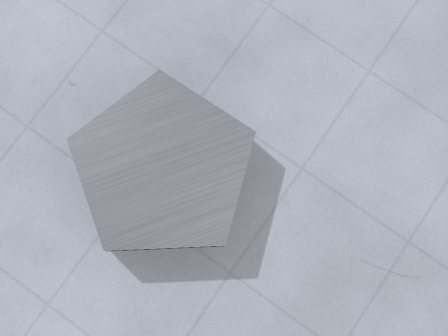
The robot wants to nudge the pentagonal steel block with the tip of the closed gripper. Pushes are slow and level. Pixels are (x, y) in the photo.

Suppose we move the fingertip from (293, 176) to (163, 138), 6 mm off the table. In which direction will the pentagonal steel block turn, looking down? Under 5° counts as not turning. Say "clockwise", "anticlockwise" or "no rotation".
anticlockwise
